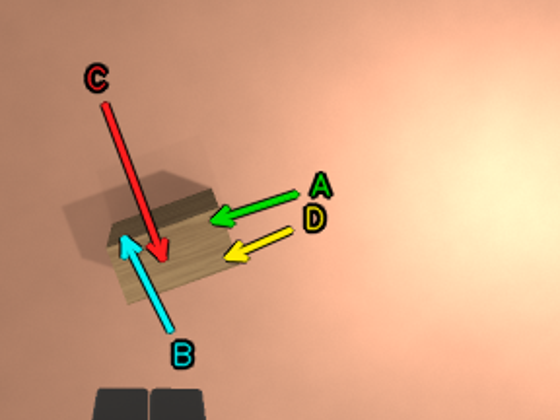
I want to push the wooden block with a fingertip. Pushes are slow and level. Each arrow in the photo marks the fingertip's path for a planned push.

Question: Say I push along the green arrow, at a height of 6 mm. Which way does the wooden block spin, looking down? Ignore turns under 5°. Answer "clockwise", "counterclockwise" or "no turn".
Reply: no turn
